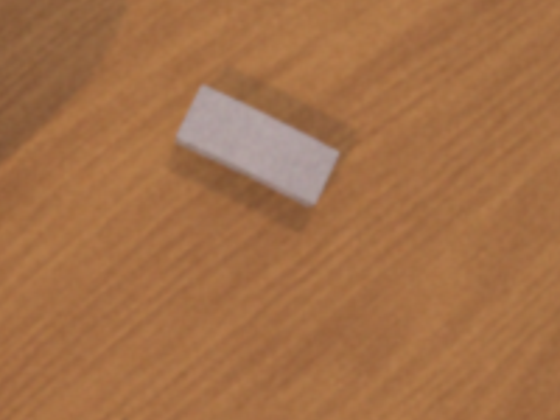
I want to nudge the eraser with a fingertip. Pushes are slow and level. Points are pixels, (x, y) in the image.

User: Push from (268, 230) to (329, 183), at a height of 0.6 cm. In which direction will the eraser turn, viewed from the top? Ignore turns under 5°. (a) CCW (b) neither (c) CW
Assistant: a
